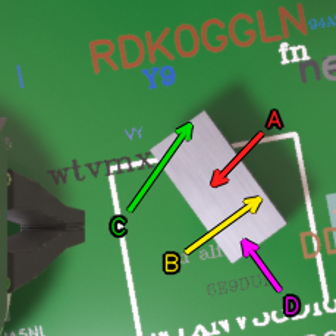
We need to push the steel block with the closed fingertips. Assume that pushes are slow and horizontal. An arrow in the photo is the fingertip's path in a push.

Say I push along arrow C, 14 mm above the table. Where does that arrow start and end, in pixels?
From [130, 209] to [189, 125]

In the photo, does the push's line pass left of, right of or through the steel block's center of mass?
Left of it

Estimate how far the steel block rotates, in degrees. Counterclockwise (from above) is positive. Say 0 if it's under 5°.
-33
